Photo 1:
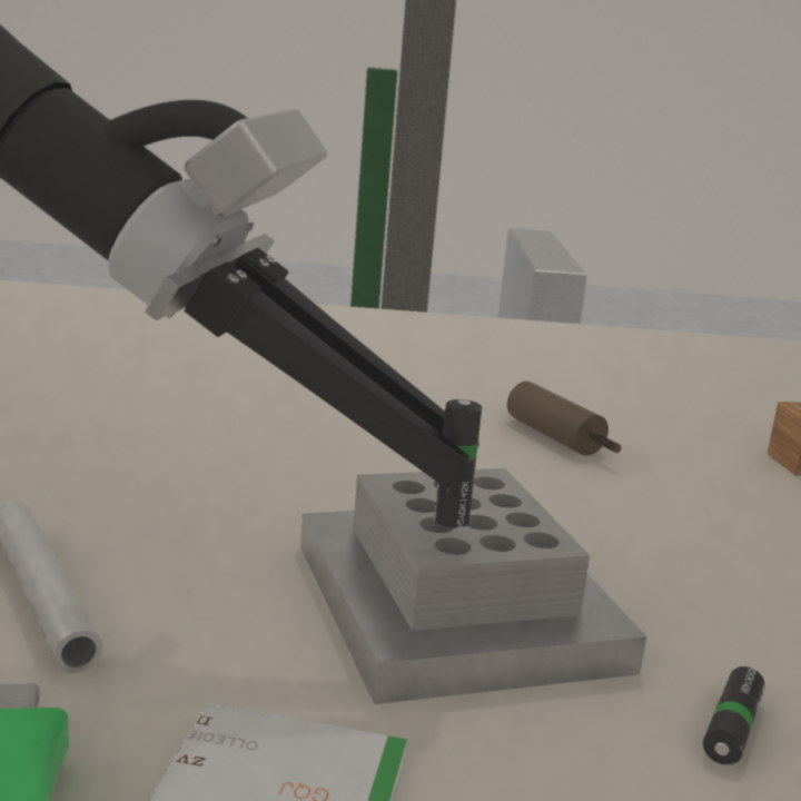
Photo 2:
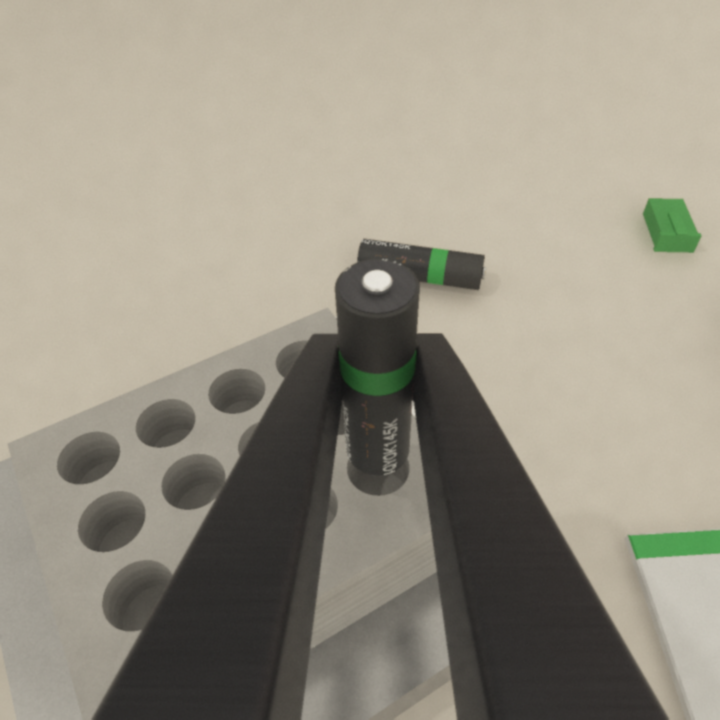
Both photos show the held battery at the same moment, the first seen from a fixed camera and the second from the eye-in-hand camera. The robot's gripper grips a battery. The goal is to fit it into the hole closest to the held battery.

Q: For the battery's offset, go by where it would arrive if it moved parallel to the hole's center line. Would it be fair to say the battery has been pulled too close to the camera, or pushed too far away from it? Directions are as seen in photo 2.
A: pulled
